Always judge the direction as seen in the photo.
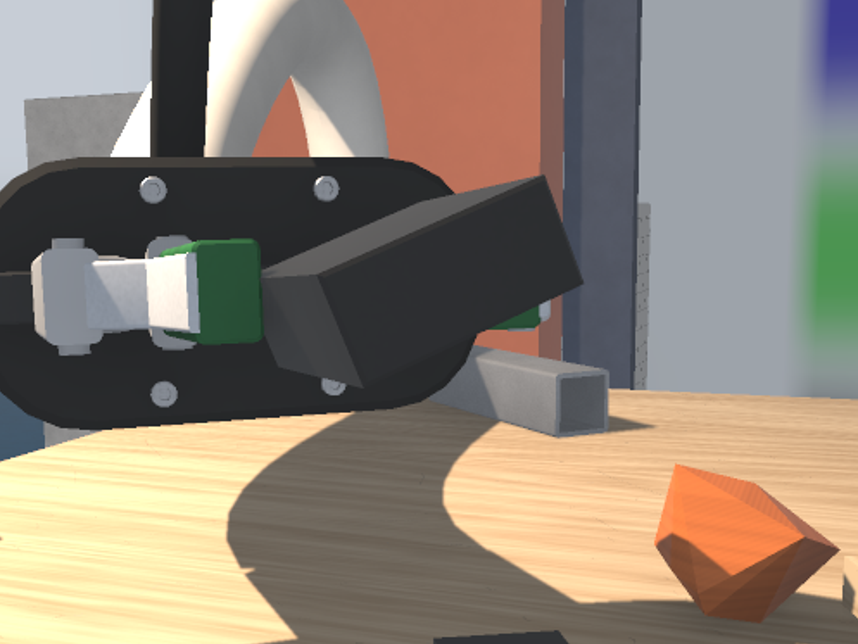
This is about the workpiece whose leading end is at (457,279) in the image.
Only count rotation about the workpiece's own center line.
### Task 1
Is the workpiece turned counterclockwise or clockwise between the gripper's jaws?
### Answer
counterclockwise
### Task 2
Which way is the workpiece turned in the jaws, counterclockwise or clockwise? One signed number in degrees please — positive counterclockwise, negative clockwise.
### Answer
+21.0
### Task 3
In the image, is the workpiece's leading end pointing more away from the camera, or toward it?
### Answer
toward
